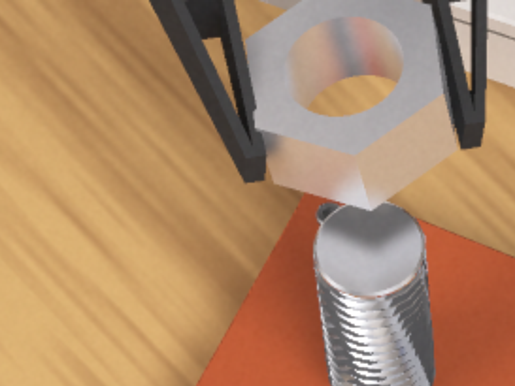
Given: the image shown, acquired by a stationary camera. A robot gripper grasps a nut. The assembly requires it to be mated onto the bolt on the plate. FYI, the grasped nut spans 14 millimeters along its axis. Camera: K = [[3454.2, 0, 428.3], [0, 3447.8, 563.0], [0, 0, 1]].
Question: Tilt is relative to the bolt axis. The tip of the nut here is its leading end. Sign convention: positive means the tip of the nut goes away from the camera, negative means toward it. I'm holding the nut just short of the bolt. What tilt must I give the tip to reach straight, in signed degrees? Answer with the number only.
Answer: 3.9
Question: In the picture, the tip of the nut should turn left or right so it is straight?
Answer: left
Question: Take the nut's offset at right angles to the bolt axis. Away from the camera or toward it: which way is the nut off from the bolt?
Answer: away
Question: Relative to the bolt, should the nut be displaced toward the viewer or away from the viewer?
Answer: Toward the viewer
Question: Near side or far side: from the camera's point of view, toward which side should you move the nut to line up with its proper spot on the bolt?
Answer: Near side
